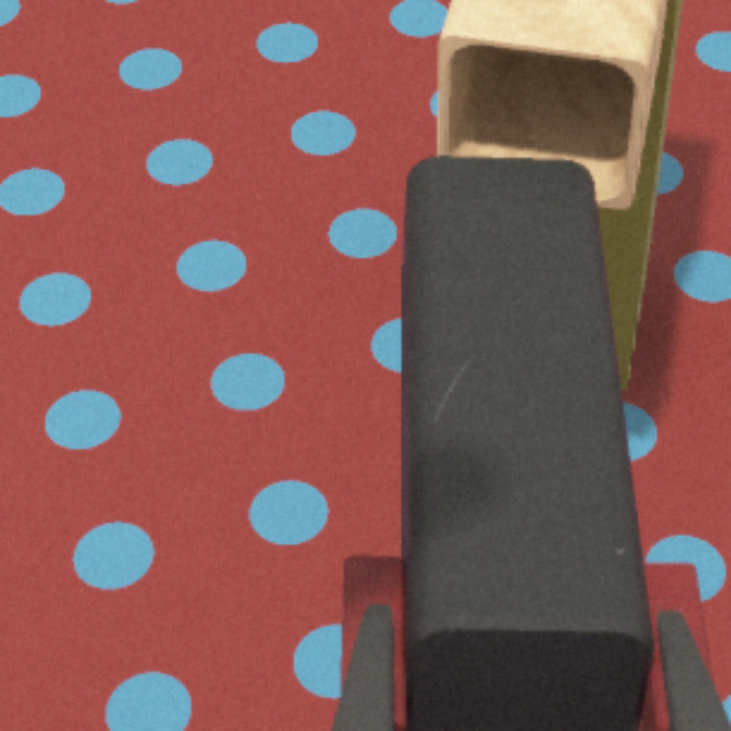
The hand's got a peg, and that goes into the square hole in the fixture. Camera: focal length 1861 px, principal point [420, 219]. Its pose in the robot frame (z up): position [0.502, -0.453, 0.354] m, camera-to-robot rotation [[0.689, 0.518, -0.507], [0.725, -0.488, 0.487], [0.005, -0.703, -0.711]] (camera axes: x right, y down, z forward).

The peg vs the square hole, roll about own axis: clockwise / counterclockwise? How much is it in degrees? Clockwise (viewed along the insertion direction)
clockwise, 2°

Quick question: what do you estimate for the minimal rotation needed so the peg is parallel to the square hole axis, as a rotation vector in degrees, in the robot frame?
[5, 4, -12]

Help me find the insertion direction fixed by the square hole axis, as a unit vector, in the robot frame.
[-0.57, 0.82, 0.00]

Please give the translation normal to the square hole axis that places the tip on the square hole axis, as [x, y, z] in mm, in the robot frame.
[3.4, 2.4, 8.4]

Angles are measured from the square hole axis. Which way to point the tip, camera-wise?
Toward the camera.

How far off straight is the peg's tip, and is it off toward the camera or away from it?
8°, away from the camera

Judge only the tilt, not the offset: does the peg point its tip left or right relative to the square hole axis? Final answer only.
left

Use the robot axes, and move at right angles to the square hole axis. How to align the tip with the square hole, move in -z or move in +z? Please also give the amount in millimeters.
+z, 8.4 mm

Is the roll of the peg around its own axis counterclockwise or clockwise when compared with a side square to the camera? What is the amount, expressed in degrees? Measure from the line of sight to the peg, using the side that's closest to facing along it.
clockwise, 7°

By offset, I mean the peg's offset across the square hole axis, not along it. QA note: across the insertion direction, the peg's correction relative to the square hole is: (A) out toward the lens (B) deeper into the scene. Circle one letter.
A

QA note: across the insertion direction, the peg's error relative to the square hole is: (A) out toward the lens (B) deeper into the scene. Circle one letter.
B

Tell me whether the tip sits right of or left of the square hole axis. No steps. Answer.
left

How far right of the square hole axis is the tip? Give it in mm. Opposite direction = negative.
-3.0

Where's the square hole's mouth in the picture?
[538, 125]

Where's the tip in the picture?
[495, 226]

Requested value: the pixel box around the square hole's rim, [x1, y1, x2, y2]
[447, 42, 637, 203]

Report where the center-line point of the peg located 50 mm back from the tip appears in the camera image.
[508, 428]

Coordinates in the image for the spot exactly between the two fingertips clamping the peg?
[518, 583]

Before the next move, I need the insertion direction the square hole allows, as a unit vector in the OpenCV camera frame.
[0.20, -0.70, 0.69]

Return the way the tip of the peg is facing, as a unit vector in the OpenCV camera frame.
[-0.01, -0.63, 0.78]

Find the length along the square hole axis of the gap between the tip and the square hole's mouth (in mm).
18.9 mm

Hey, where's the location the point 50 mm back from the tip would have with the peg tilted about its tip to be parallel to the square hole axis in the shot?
[441, 445]

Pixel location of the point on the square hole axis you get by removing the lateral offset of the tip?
[520, 196]

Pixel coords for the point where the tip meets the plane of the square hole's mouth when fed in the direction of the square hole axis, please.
[513, 155]
